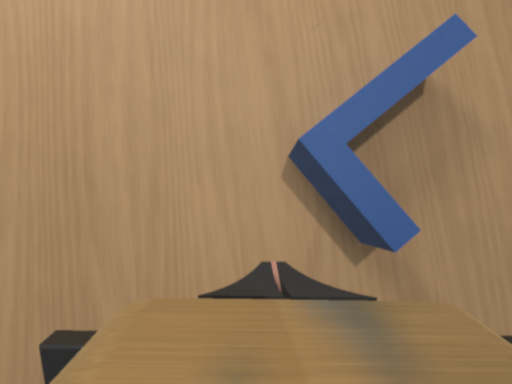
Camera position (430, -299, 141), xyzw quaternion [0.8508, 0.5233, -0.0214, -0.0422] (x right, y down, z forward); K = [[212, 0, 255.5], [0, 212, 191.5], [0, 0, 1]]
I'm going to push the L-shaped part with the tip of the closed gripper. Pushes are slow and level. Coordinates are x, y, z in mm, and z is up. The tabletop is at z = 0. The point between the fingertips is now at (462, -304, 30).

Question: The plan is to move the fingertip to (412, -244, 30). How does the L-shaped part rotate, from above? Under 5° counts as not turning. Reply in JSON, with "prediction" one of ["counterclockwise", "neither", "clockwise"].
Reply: {"prediction": "clockwise"}

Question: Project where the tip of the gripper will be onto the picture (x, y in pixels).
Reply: (328, 136)

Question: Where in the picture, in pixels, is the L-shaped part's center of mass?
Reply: (366, 133)

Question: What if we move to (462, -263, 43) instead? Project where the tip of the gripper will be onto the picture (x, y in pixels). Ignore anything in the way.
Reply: (355, 239)
